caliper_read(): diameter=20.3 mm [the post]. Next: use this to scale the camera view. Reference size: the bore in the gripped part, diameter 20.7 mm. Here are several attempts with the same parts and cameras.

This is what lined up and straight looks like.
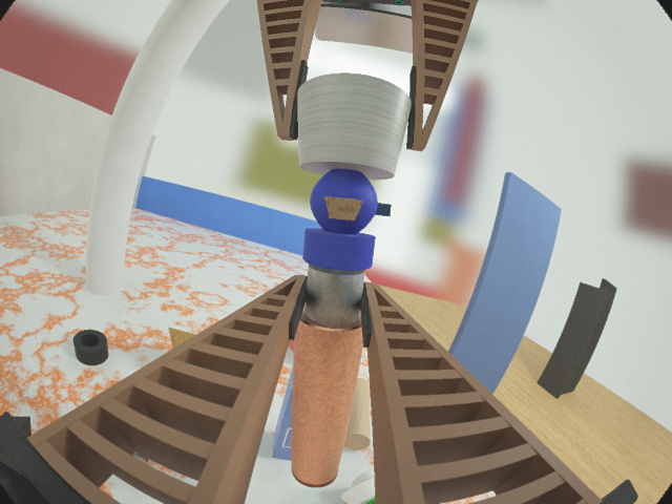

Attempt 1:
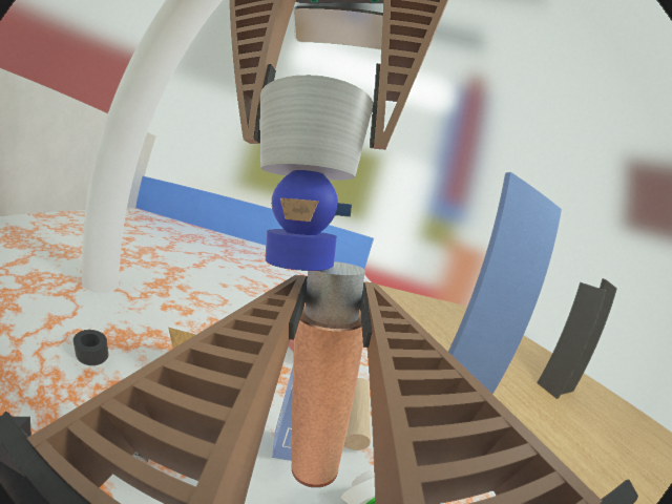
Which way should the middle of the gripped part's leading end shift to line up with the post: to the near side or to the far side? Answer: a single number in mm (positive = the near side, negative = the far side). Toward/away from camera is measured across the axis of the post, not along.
+1
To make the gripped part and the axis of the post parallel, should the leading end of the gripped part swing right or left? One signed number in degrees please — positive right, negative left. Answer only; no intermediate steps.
0
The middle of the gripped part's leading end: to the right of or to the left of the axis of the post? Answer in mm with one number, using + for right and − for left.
-13
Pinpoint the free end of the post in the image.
(336,267)
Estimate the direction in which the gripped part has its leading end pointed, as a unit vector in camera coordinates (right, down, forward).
[-0.10, 0.98, 0.16]

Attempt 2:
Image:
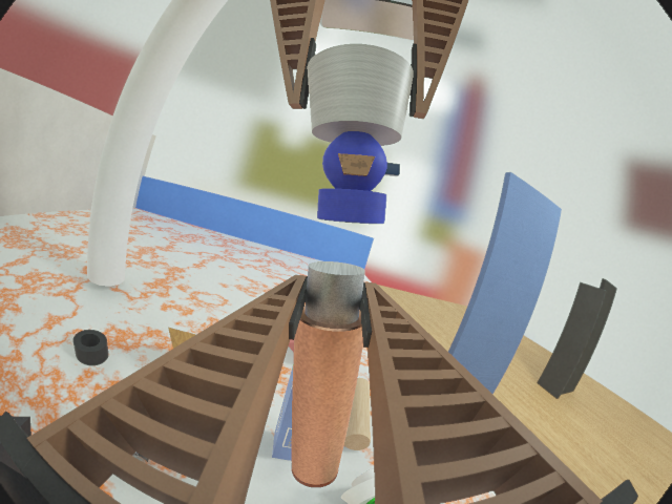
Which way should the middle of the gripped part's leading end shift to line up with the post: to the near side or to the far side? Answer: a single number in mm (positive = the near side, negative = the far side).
+4
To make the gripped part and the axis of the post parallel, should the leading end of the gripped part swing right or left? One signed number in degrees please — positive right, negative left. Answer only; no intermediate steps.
-2
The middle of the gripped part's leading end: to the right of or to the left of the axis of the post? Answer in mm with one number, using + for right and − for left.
+3
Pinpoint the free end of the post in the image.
(336,267)
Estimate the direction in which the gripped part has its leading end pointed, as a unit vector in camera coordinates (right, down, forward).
[-0.07, 0.98, 0.18]

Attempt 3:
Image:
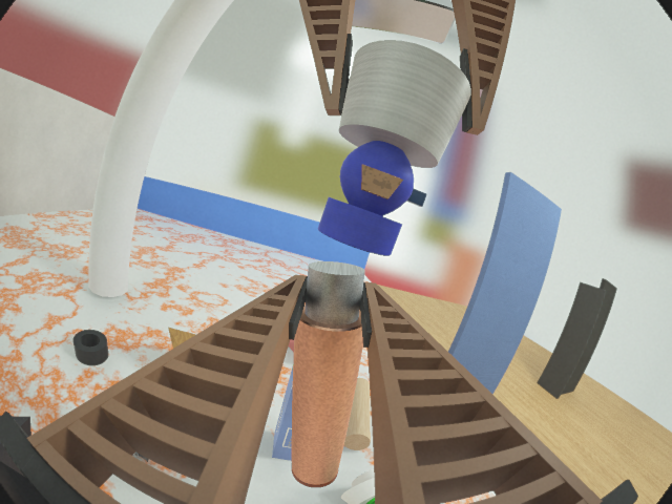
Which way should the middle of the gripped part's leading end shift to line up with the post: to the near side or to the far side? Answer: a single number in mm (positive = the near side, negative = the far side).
-8
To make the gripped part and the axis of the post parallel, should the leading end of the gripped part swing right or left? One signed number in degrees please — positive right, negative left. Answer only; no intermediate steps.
+13
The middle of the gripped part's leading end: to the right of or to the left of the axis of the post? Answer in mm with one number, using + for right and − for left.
+5
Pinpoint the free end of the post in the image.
(336,267)
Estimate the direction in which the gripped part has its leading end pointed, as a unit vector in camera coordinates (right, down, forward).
[-0.33, 0.92, 0.19]

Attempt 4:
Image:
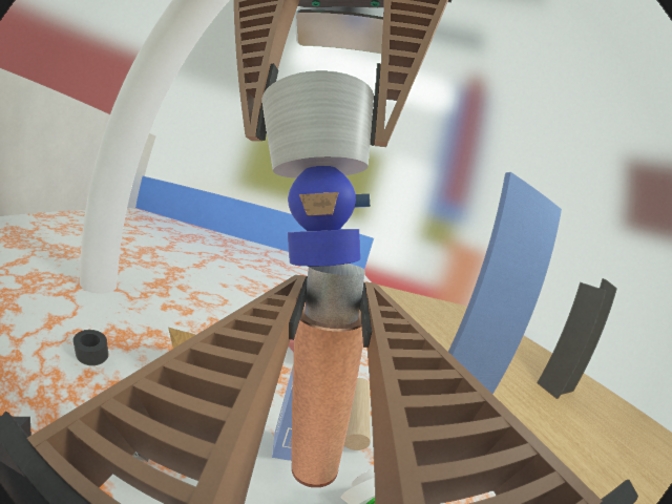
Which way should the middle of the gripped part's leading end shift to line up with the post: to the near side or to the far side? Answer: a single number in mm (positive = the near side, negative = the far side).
-2
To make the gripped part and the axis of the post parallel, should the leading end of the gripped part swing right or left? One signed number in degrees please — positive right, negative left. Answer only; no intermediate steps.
-9
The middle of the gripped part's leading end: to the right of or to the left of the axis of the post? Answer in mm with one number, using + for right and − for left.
-4
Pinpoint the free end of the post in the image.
(336,267)
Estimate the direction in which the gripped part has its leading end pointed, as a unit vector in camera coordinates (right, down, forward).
[0.05, 0.99, 0.10]

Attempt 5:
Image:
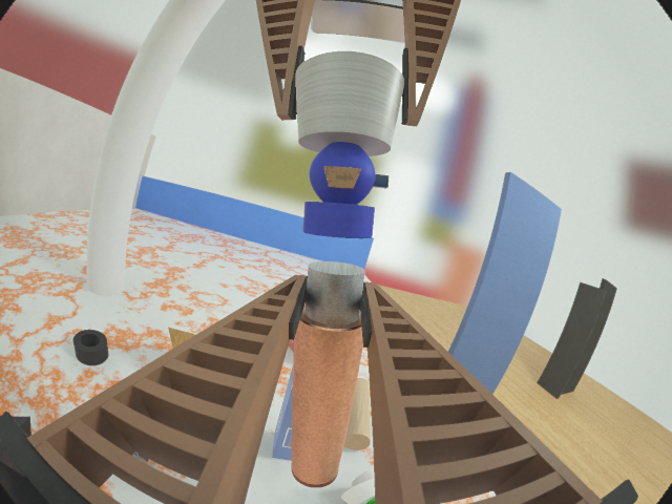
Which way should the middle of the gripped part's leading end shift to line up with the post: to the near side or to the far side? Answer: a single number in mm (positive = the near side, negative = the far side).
+2
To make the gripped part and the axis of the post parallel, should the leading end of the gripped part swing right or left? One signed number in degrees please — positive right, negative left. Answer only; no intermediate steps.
-1
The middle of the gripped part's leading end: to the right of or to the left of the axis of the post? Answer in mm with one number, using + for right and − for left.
-1
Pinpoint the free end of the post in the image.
(336,267)
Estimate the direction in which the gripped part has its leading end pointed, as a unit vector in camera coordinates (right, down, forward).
[-0.08, 0.98, 0.15]

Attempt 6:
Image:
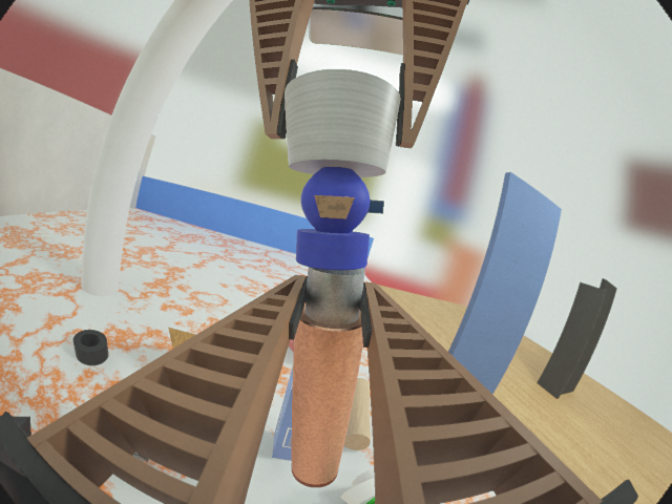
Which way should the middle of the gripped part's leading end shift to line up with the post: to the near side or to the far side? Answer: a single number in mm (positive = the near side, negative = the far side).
-2
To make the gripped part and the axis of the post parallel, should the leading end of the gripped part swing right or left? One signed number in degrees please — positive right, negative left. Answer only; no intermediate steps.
-2
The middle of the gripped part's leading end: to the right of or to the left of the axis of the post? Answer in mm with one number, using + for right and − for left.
-2
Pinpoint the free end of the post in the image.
(336,267)
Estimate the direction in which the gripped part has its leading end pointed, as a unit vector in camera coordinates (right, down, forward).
[-0.06, 0.99, 0.15]
